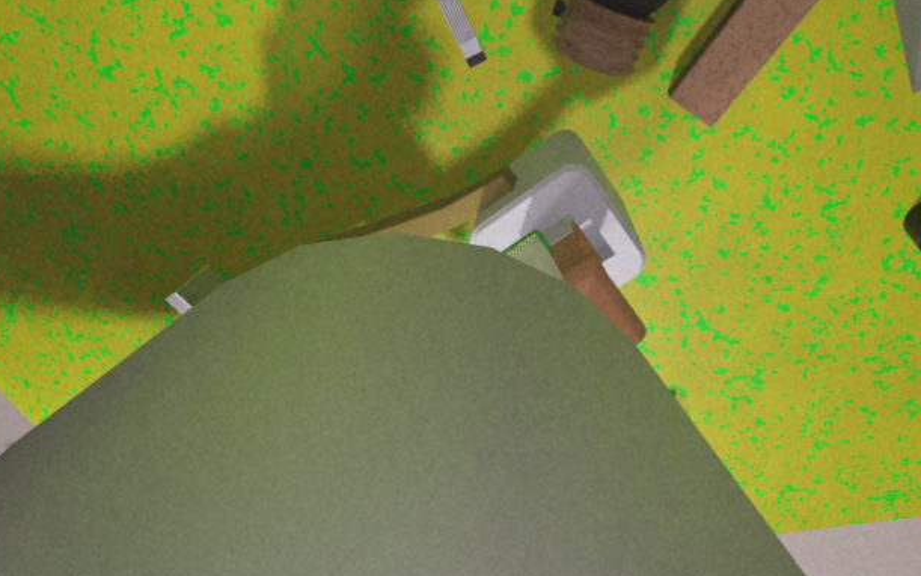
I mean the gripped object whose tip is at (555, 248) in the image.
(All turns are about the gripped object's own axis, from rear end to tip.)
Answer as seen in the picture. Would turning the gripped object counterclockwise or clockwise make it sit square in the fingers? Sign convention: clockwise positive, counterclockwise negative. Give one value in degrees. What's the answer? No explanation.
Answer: 0
